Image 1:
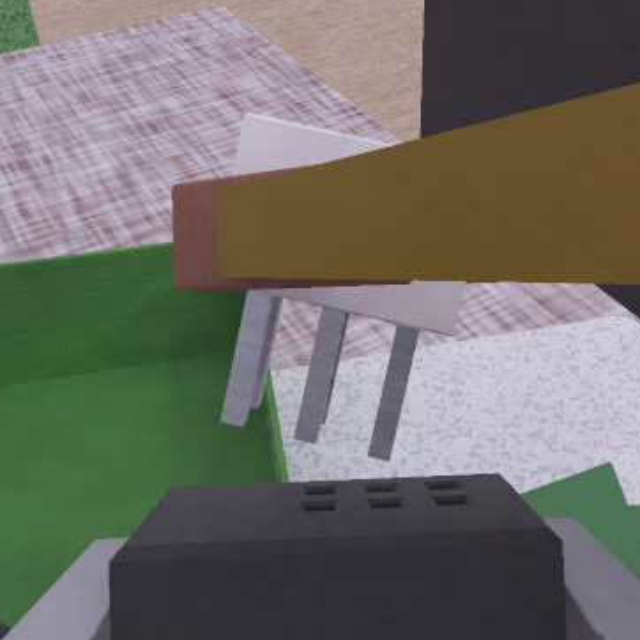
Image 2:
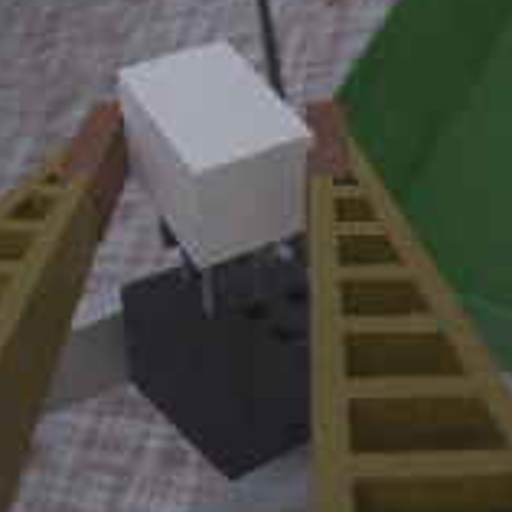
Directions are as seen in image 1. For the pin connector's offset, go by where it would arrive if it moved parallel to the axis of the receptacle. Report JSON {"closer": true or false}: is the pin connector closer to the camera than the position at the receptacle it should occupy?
{"closer": true}
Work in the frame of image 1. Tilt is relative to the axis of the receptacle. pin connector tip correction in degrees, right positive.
14
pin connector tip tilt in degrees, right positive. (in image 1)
-14
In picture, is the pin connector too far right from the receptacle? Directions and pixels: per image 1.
No
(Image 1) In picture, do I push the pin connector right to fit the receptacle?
Yes
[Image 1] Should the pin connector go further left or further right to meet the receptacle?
right
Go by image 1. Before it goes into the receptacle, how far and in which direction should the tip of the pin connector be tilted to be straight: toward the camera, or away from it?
7° toward the camera
